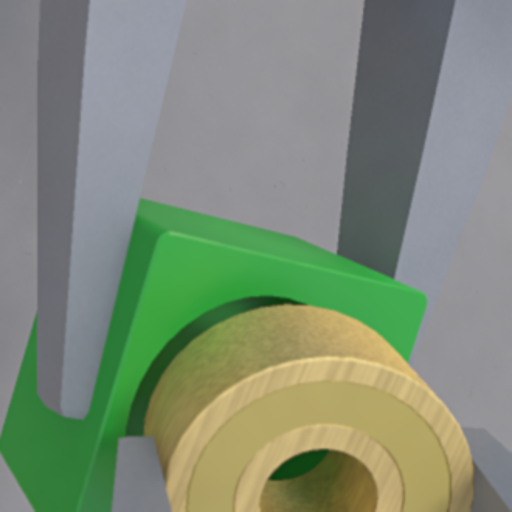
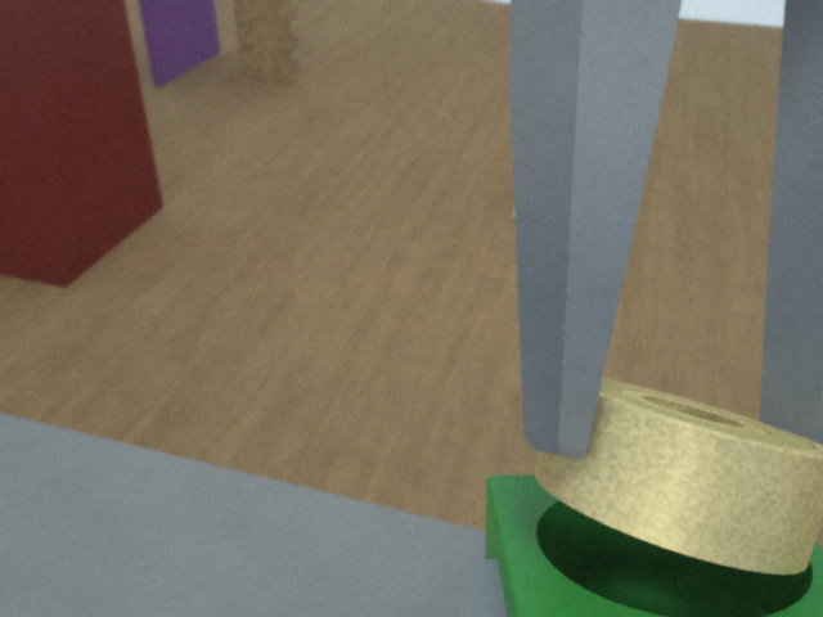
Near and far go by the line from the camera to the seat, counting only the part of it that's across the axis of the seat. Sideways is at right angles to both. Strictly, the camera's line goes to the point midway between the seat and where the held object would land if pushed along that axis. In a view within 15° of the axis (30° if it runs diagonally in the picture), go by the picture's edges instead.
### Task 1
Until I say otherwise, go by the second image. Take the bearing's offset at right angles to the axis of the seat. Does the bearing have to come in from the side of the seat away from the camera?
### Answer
No
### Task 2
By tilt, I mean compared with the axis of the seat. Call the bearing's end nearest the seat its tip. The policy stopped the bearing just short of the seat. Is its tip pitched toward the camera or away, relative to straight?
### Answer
Its tip is pitched toward the camera.
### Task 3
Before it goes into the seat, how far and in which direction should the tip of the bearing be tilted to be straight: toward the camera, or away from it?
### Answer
13° away from the camera
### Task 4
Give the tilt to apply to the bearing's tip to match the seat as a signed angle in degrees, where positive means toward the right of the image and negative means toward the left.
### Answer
+11°
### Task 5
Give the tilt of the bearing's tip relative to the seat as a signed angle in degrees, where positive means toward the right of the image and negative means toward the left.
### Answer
-11°
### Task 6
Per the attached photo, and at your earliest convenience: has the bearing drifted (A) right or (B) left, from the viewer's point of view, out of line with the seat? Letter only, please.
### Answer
B
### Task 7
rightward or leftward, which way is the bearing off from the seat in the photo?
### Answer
leftward
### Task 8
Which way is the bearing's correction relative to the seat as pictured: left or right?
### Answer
Right
